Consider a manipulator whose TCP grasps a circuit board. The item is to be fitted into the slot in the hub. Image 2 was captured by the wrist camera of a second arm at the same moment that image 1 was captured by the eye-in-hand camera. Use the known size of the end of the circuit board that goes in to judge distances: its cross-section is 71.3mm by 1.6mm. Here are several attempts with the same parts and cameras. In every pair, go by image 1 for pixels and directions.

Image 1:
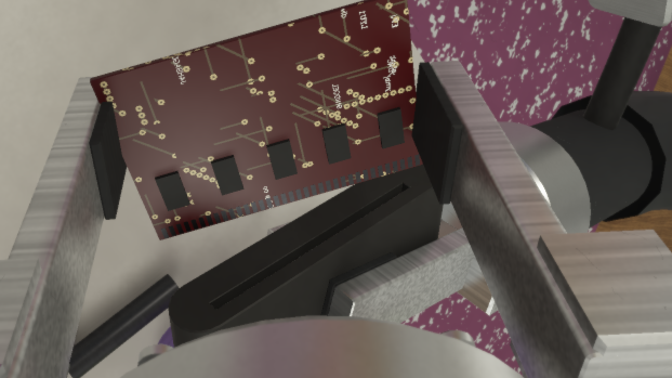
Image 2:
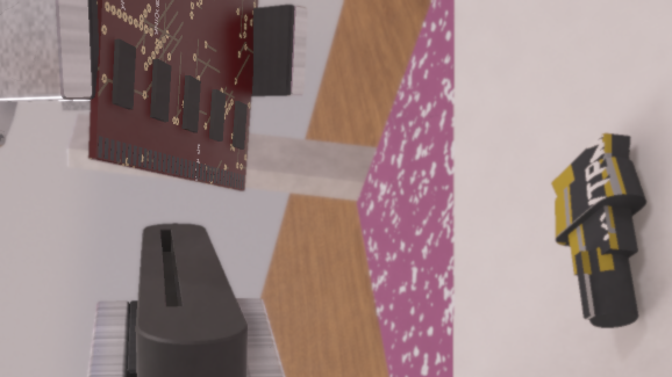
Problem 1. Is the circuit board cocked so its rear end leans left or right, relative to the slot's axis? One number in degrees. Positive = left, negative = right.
10
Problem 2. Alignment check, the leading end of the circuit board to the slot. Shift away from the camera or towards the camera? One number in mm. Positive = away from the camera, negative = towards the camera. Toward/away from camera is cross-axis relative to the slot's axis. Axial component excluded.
3
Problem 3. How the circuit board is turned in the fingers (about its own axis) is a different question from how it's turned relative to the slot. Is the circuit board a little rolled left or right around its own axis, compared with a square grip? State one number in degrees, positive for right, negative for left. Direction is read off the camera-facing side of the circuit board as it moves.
8
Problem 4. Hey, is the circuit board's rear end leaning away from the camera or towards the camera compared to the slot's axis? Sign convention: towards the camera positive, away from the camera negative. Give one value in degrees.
4

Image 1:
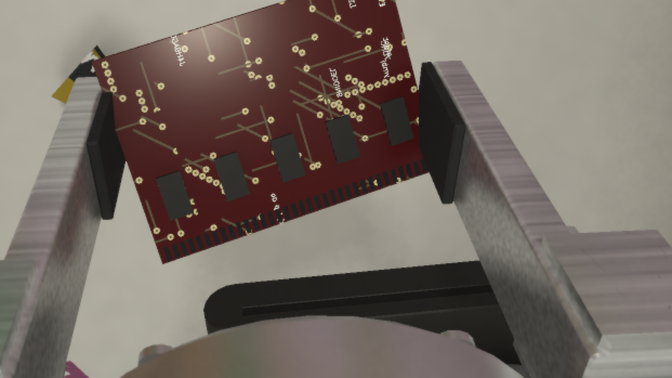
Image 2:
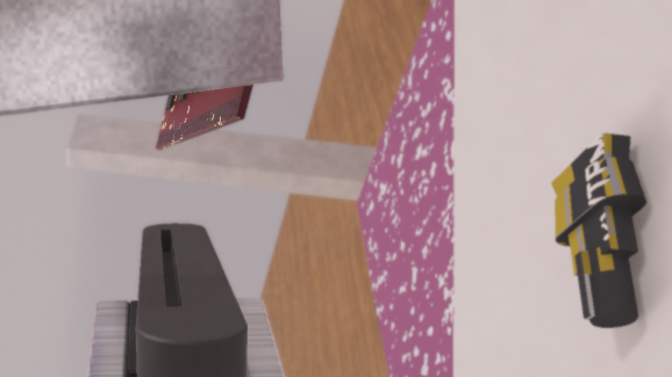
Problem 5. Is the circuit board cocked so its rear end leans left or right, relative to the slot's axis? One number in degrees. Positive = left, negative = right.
12
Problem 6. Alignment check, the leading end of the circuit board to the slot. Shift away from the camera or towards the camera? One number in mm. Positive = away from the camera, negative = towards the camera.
-3
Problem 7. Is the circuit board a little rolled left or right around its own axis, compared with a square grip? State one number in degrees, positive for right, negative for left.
8
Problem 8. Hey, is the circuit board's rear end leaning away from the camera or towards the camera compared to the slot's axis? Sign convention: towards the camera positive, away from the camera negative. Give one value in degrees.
-15

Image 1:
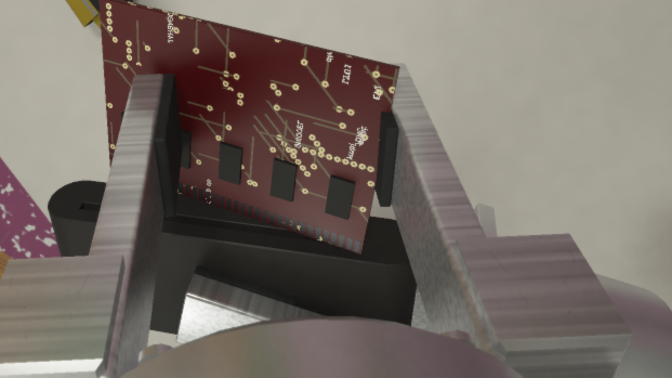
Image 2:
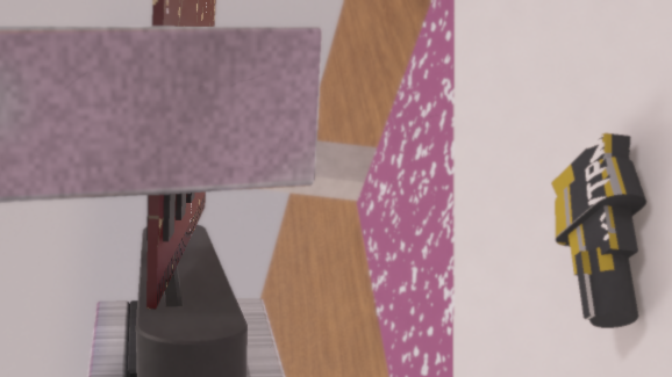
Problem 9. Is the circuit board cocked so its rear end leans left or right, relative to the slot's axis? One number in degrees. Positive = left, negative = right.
-6
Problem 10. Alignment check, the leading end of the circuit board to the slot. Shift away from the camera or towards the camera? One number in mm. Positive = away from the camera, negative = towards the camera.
-1
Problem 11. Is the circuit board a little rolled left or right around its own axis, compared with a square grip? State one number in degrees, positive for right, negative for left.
-25
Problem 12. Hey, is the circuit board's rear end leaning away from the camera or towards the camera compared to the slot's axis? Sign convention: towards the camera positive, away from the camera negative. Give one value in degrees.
-1

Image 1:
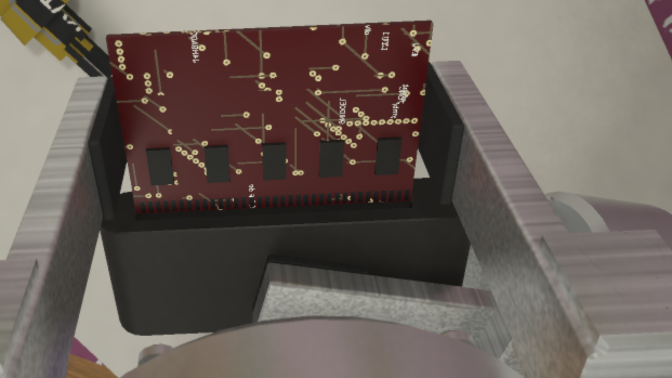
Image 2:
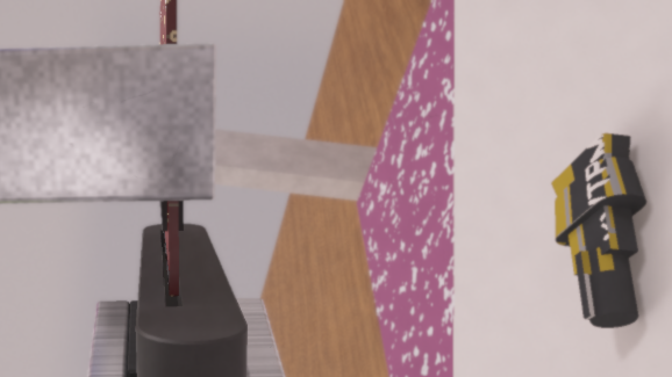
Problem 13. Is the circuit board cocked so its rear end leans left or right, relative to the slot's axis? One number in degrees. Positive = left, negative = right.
0
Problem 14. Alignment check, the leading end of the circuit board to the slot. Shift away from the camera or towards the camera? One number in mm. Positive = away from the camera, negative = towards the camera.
0
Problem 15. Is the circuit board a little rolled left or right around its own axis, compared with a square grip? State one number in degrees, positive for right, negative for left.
0
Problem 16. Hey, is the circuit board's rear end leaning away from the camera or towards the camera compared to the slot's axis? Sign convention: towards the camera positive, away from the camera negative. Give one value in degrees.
0

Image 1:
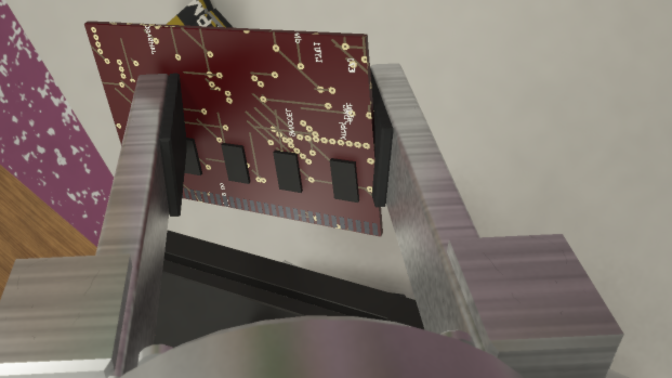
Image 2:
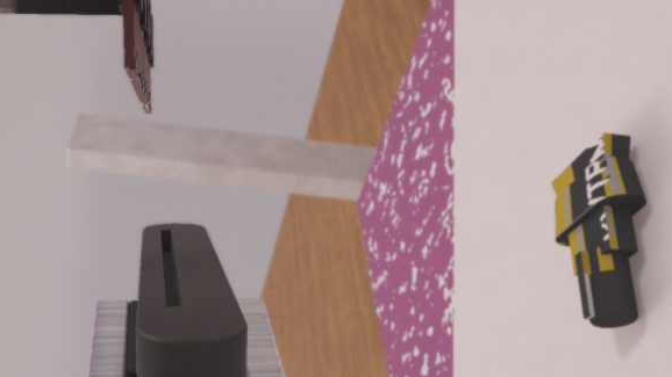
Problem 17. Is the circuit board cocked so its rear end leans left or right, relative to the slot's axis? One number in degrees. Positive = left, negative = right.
5
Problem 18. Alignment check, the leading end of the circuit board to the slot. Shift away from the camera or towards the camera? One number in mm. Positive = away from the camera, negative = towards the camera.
4
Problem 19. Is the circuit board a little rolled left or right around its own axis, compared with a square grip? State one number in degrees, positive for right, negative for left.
-28
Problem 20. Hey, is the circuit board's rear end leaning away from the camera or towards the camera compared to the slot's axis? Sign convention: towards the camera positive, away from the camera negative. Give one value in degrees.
-3

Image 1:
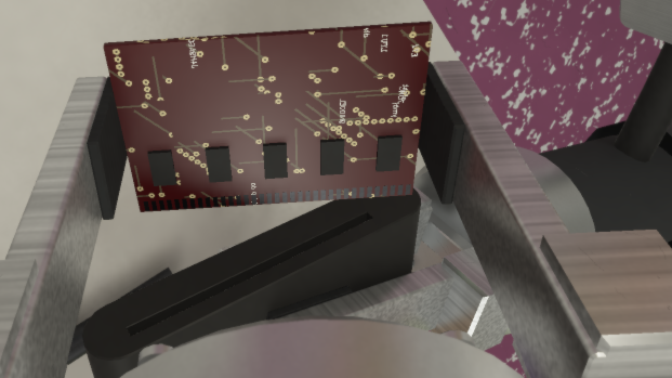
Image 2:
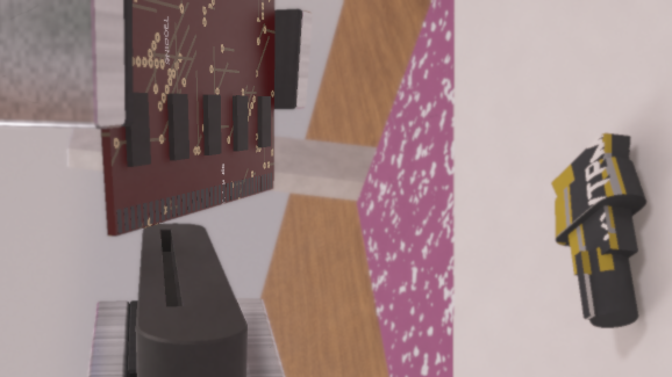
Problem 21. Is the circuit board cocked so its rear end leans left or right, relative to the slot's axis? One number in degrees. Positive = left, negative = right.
1
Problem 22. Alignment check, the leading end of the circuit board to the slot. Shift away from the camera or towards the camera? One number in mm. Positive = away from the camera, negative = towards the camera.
-12
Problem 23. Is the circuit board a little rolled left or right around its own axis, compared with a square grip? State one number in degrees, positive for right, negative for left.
0
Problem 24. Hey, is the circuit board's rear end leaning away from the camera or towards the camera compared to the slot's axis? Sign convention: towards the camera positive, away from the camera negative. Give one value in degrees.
2
